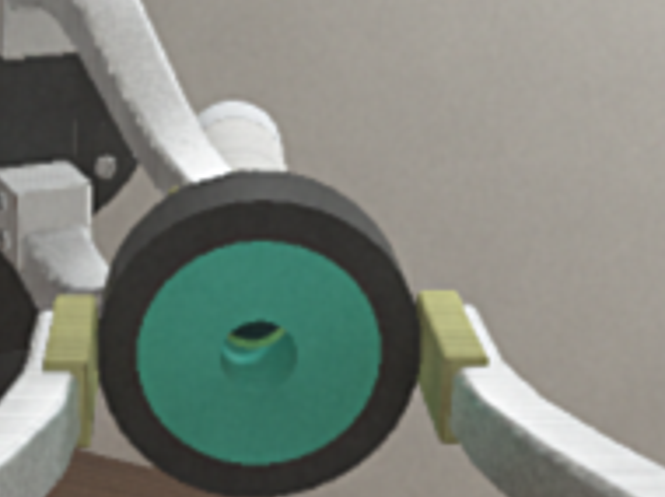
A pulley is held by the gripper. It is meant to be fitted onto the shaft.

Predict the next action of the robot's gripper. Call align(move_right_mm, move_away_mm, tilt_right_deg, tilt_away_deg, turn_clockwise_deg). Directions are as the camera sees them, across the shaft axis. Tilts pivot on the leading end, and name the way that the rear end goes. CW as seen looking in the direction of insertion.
align(0.0, 0.0, 0, 0, 0)
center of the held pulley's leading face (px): [253, 314]
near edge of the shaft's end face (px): [248, 277]
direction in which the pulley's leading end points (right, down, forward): [0.00, -0.42, 0.91]
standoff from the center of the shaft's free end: 2.1 mm
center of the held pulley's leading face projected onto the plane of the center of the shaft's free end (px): [252, 309]
